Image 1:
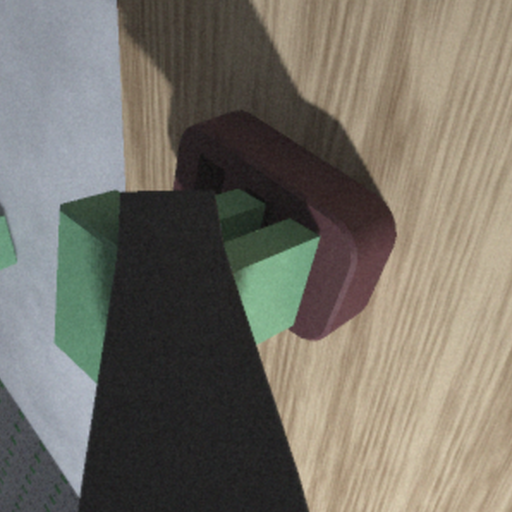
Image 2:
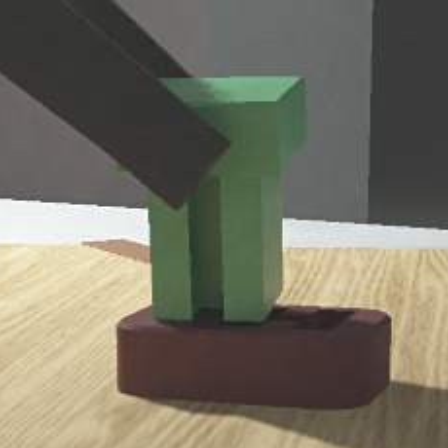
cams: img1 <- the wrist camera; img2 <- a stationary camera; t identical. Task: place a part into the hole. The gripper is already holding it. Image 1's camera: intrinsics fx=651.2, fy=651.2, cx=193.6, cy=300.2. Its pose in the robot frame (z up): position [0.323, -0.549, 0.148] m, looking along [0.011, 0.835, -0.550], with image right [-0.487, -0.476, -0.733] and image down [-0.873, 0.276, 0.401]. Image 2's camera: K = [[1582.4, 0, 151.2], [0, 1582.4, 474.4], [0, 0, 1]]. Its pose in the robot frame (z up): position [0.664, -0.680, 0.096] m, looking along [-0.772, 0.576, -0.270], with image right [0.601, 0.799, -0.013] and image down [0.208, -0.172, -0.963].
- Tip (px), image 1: (268, 256)
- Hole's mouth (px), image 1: (226, 220)
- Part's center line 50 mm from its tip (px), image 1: (137, 310)
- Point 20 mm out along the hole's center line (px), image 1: (178, 242)
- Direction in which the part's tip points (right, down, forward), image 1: [0.72, -0.31, 0.63]
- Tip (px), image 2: (219, 308)
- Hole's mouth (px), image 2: (289, 317)
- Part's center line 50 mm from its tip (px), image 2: (214, 127)
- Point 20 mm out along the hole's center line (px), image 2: (289, 244)
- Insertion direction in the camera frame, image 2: [0.01, 0.96, 0.27]
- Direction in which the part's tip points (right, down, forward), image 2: [0.05, 0.92, 0.38]
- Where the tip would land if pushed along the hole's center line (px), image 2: (219, 314)
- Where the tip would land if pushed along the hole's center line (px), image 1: (272, 253)
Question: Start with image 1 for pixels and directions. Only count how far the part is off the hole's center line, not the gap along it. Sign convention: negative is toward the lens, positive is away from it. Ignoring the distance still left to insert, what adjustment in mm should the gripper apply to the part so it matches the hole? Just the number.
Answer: 12.4
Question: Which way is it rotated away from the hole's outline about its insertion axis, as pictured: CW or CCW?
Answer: CCW
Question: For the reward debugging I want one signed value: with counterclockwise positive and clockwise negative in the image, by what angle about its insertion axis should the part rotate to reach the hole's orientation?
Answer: -6°
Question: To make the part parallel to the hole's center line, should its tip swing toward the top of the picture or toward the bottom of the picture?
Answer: Up
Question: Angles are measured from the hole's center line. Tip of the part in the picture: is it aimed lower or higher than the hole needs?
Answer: lower
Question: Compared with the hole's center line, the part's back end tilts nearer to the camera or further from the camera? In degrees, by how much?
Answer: Nearer, 5°
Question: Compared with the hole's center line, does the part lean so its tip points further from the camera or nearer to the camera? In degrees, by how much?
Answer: Further, 5°
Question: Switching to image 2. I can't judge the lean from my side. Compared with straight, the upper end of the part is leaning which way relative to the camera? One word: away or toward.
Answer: toward
